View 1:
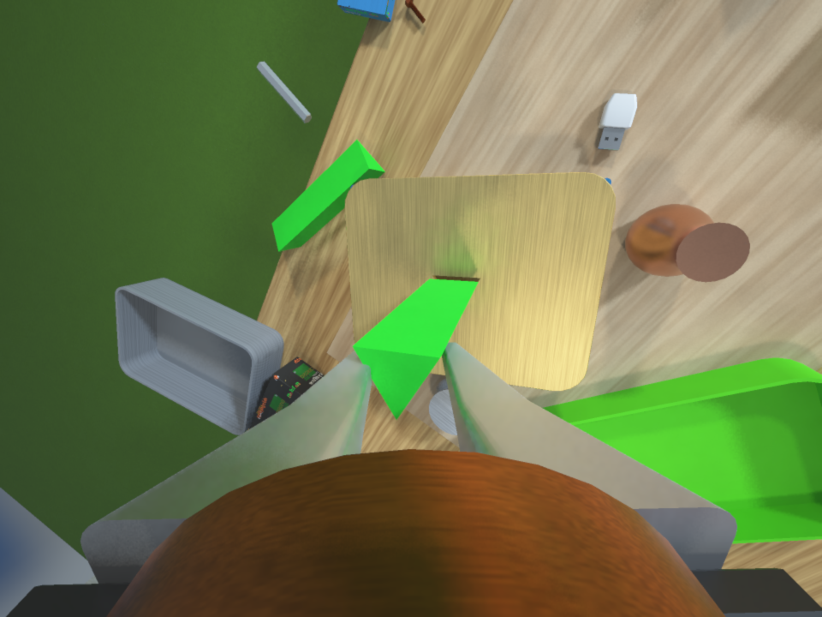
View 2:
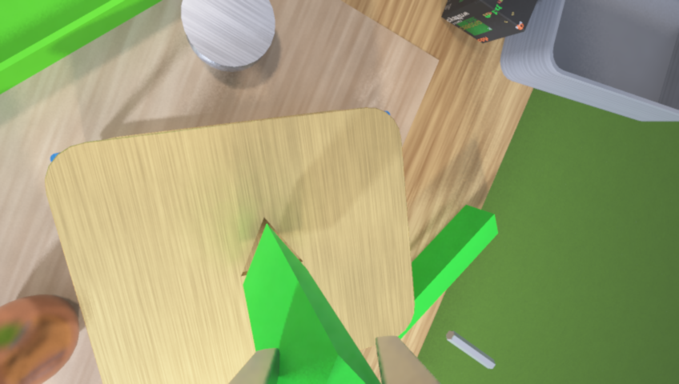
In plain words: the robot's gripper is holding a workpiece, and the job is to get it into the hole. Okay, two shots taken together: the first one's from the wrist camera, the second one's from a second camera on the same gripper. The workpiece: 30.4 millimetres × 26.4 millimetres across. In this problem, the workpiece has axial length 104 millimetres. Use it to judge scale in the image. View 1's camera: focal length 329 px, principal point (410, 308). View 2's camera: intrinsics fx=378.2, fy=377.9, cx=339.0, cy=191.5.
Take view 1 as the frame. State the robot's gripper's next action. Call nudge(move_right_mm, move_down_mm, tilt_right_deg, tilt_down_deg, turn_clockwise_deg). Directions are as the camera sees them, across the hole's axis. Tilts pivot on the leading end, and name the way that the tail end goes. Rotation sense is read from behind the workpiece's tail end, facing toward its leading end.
nudge(-0.2, 0.1, 0, 0, 0)

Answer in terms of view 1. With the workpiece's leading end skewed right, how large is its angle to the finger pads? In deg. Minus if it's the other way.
18
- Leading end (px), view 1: (452, 294)
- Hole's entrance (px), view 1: (455, 290)
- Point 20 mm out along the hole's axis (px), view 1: (449, 298)
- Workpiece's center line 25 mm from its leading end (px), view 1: (444, 306)
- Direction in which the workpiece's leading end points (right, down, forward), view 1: [0.30, -0.30, 0.90]
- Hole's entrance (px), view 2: (269, 251)
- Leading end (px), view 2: (272, 259)
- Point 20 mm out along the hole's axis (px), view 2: (276, 266)
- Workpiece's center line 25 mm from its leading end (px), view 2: (282, 280)
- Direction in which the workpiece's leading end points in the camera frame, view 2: [-0.32, -0.17, 0.93]
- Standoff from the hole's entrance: 10.1 mm
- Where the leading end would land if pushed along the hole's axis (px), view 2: (269, 252)
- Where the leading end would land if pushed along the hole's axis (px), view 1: (455, 290)
